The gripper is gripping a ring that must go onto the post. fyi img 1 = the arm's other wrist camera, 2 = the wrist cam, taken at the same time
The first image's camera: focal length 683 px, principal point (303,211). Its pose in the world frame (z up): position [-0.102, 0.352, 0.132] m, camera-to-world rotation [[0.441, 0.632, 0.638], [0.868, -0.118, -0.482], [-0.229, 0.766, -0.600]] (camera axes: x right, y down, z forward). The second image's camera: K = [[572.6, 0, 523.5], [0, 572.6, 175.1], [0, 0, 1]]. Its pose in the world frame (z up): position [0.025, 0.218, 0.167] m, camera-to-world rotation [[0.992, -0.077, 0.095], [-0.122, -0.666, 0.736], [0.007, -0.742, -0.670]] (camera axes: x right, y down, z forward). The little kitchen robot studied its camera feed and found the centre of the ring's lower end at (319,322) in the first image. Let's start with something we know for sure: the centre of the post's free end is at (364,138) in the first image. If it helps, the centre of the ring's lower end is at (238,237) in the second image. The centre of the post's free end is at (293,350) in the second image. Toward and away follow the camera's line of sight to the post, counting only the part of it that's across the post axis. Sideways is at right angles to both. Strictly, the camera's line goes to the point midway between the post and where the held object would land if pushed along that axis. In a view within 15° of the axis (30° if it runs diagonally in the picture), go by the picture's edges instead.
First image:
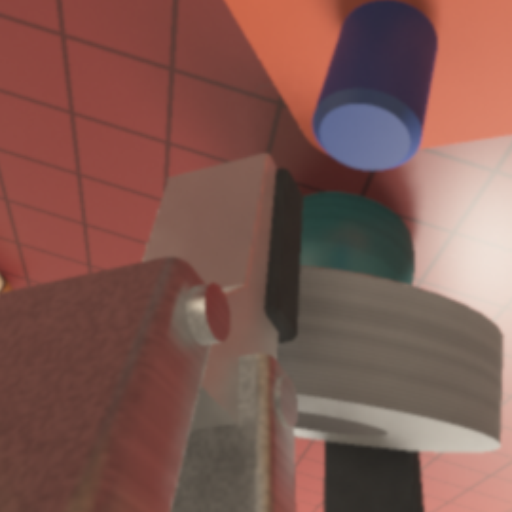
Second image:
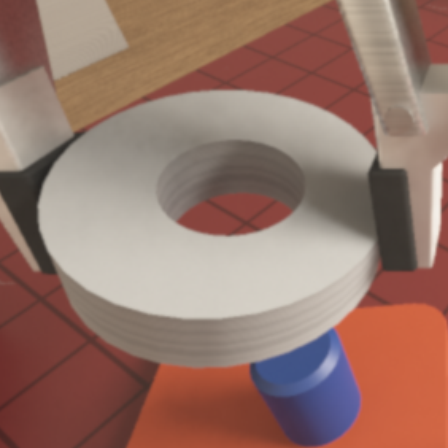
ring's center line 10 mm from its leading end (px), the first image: (311,386)
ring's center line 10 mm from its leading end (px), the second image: (236,203)
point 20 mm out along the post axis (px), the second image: (269,302)
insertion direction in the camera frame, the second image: [-0.01, 0.74, 0.67]
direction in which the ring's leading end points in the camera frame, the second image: [-0.28, 0.70, 0.65]
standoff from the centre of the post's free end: 41.5 mm
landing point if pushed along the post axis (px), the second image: (293,349)
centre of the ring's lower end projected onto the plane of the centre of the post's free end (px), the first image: (365,138)
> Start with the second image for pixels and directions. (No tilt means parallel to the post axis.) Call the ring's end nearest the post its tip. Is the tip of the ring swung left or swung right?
It's swung left.
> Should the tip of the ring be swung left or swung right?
It should be swung right.
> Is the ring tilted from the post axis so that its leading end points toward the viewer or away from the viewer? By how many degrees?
10.1 degrees away
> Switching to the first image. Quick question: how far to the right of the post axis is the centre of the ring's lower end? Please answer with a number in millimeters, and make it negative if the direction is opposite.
0.2
